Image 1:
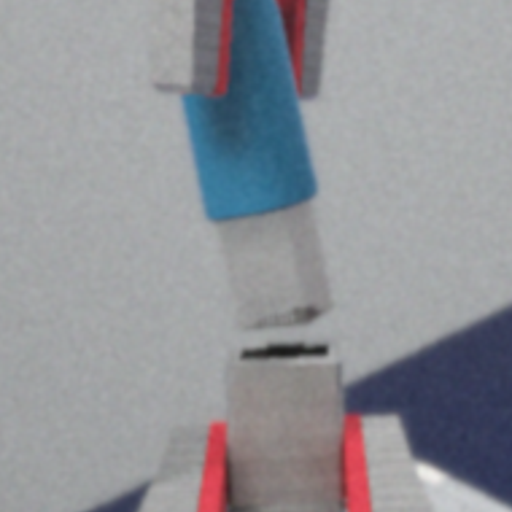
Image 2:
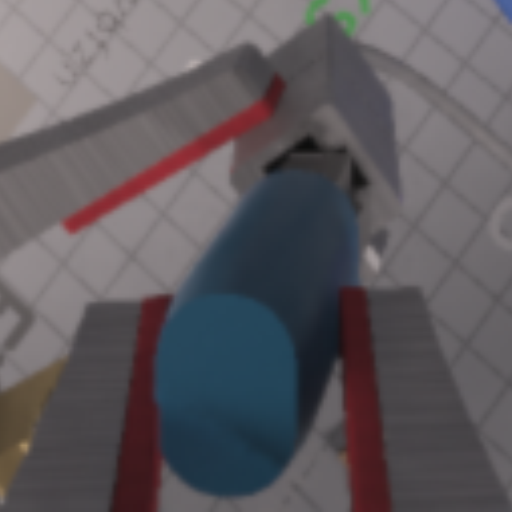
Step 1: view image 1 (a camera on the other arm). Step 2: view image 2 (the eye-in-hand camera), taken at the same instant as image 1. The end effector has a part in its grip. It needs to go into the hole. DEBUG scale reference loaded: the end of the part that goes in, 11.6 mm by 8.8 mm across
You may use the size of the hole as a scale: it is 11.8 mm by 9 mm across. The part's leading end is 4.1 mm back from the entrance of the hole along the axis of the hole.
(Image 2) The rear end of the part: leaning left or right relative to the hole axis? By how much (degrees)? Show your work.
Leading end at (321, 209)
30 mm back along its center line: (268, 312)
If it were straight, that would be at (319, 362)
The difference has a component of 52.1 px left
At about 11.27 px/mm, that's 52.1 / 11.27 = 4.6 mm
Its rear end leans asin(4.6 / 30) = 9° that way, so its leading end points right
Answer: 9° left
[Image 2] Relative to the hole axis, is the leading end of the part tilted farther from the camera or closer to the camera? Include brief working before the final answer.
Leading end at (321, 209)
30 mm back along its center line: (268, 312)
If it were straight, that would be at (319, 362)
The difference has a component of 45.5 px closer to the camera
At about 11.31 px/mm, that's 45.5 / 11.31 = 4.0 mm
Its rear end leans asin(4.0 / 30) = 8° that way, so its leading end points farther from the camera
Answer: Farther
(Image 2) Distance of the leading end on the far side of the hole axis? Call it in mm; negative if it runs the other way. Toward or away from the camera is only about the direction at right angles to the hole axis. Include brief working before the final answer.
Image 2: leading end at (321, 209), hole at (316, 193)
Image 1: leading end at (286, 319), hole at (284, 352)
Let g be the gap along the axis, d the offset away from image 2's camera, and s the offset to the right in image 2
s ≈ 0.6 mm
In image 2 it looks 1.6 mm out along the axis: 0.4 g + 0.92 d = 1.6
In image 1 it looks 4.2 mm out along the axis: 0.98 g - 0.13 d + 0.16 s = 4.2
Solving: g = 4.2 mm, d = -0.1 mm
Answer: -0.1
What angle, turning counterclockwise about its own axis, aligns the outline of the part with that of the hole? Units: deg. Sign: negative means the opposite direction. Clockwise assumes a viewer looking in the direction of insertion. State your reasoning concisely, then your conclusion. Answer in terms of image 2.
Across its leading end, its midline runs from (281, 208) to (361, 210)
Matched to the hole, that would run from (288, 232) to (354, 186)
So it's rolled about 34° clockwise
Answer: 34
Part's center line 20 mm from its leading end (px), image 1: (255, 172)
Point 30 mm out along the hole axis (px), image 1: (280, 125)
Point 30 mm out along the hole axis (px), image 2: (312, 338)
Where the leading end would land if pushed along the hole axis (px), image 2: (321, 192)
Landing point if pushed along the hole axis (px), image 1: (287, 351)
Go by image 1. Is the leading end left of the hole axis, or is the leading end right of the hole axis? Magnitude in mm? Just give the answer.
0.3 mm right
